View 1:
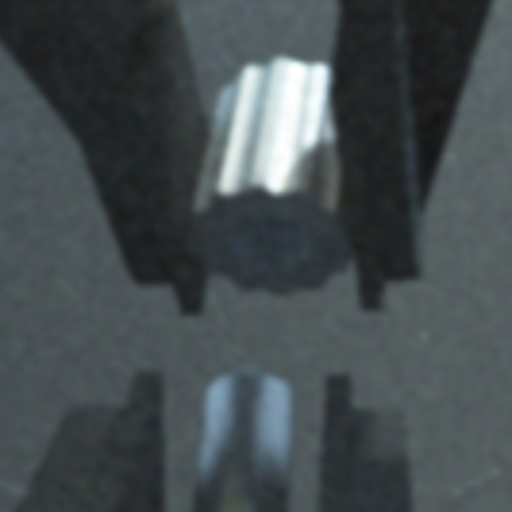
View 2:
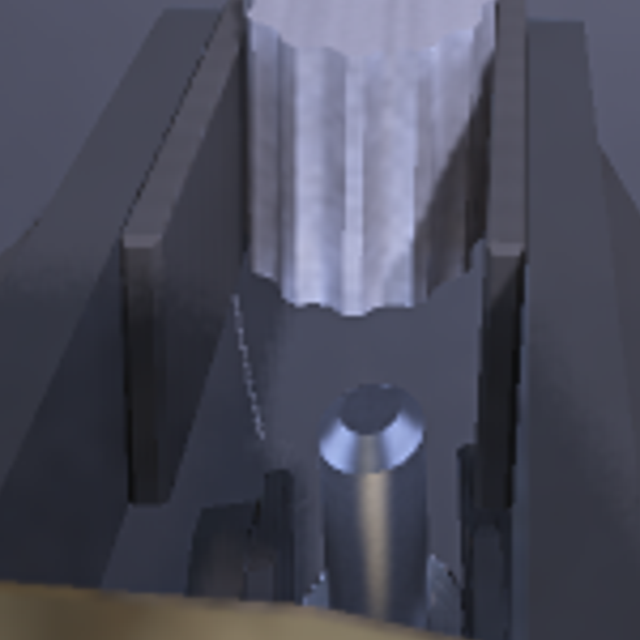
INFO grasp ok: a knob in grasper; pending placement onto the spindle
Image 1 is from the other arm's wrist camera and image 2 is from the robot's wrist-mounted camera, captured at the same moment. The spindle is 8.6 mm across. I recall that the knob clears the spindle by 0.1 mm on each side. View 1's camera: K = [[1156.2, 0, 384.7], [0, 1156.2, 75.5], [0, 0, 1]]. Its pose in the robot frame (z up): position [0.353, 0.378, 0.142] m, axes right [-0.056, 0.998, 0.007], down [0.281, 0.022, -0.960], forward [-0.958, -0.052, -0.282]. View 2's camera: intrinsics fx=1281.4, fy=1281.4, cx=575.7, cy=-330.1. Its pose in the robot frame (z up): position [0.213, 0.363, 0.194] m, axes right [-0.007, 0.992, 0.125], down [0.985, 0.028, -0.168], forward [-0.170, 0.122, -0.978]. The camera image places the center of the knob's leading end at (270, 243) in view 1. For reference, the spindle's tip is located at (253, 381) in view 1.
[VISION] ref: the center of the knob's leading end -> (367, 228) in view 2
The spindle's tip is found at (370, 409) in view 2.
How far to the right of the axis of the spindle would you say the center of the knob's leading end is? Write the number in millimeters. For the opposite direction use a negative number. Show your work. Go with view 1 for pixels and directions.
Leading end at (270, 243), spindle at (253, 381)
Gap along the axis ≈ 17.3 mm
Pushed straight on, it lands at (257, 382)
Its miss has a component of 4.6 px to the right
Scale that way ≈ 10.28 px/mm
Offset = 4.6 / 10.28 = 0.4 mm
Final answer: 0.4

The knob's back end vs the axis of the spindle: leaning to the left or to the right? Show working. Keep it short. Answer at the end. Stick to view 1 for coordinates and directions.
Leading end at (270, 243)
20 mm back along its center line: (291, 118)
If it were straight, that would be at (282, 113)
The difference has a component of 9.5 px to the right
At about 8.25 px/mm, that's 9.5 / 8.25 = 1.2 mm
Its back end leans asin(1.2 / 20) = 3° that way, so its leading end points to the left
Final answer: Right
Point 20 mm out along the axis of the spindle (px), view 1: (268, 223)
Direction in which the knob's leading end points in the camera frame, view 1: [-0.05, 0.65, -0.76]
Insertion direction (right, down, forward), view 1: [0.00, 0.68, -0.73]
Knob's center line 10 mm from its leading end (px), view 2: (369, 113)
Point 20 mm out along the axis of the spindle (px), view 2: (360, 201)
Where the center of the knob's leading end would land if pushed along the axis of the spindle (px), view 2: (375, 406)

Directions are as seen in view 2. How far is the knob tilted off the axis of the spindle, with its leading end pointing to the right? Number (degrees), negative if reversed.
-3
